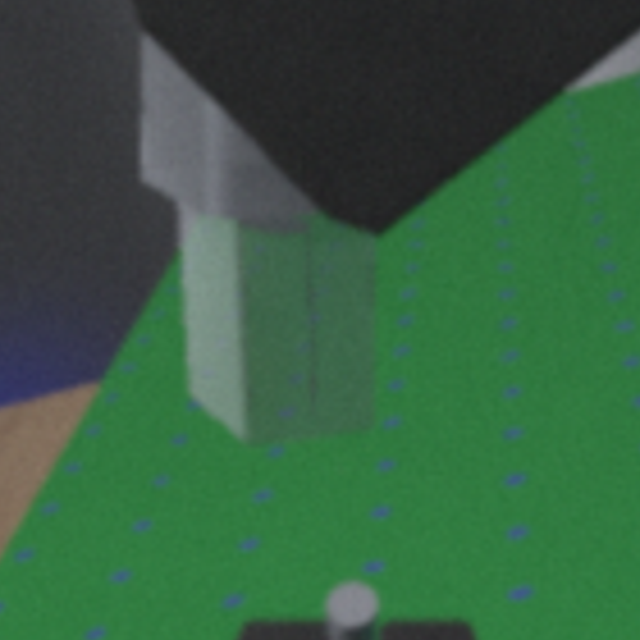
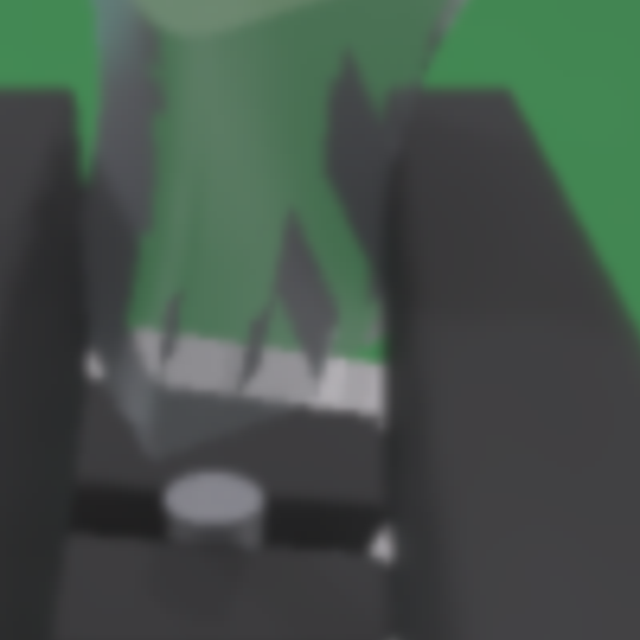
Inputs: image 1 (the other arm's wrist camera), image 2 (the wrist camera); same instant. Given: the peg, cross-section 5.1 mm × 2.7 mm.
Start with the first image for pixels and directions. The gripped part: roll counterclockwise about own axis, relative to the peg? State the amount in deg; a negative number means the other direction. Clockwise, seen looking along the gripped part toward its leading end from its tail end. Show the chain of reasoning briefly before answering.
Across its leading end, its midline runs from [215, 422] to [344, 406]
Matched to the peg, that would run from [212, 414] to [349, 414]
So it's rolled about 23° counterclockwise
Answer: 23

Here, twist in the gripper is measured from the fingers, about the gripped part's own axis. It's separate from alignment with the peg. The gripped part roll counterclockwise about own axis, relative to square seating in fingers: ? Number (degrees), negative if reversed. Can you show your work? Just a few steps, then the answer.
Across its leading end, its midline runs from [215, 422] to [344, 406]
Square in the fingers, that would run from [212, 414] to [349, 414]
So it's rolled about 23° counterclockwise
Answer: 23

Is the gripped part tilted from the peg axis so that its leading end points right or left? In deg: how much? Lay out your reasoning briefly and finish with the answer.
Leading end at [280, 414]
10 mm back along its center line: [273, 213]
If it were straight, that would be at [273, 217]
The difference has a component of 0.2 px right
At about 20.69 px/mm, that's 0.2 / 20.69 = 0.0 mm
Its tail end leans asin(0.0 / 10) = 0° that way
Answer: 0°
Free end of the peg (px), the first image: [352, 604]
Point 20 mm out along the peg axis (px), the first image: [345, 235]
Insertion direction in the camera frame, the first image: [0.00, 0.85, 0.53]
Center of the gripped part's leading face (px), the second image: [209, 370]
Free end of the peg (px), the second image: [213, 498]
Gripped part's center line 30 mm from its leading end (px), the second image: [249, 116]
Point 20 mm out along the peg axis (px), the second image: [204, 375]
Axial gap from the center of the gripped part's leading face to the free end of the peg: 10.9 mm
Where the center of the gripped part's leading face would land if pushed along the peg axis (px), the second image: [213, 436]
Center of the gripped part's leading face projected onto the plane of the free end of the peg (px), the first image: [288, 604]

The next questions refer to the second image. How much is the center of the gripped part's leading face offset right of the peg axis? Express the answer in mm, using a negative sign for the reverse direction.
0.3
